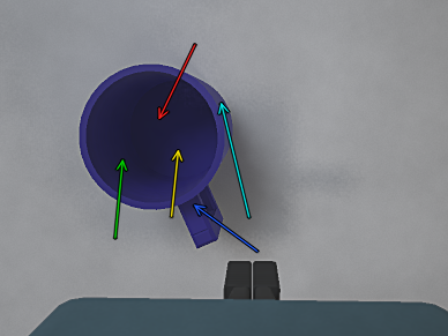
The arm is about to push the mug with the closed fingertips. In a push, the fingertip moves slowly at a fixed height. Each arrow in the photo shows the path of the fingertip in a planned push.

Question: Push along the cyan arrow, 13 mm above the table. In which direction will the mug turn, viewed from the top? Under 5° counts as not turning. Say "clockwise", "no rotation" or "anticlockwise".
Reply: anticlockwise
